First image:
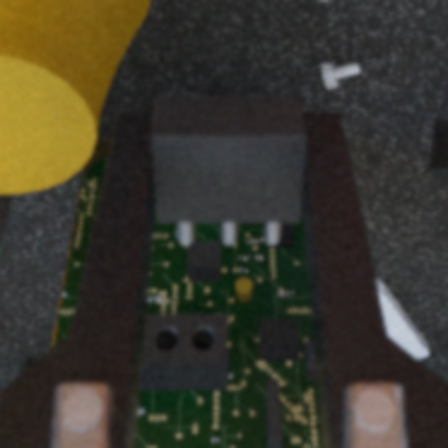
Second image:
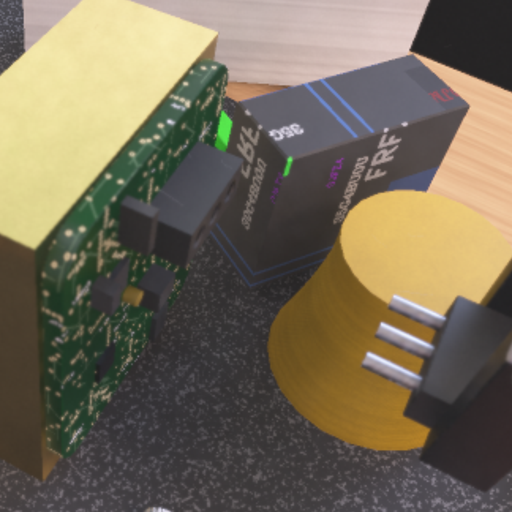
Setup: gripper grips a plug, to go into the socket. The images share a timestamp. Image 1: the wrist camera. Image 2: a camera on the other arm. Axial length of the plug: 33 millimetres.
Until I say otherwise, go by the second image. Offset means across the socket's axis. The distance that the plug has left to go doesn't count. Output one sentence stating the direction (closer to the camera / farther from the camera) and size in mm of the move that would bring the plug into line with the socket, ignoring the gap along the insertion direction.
Move it 11.3 mm farther from the camera.
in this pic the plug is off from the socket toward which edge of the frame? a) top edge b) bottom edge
b
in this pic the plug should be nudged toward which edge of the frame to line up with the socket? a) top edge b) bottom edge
a
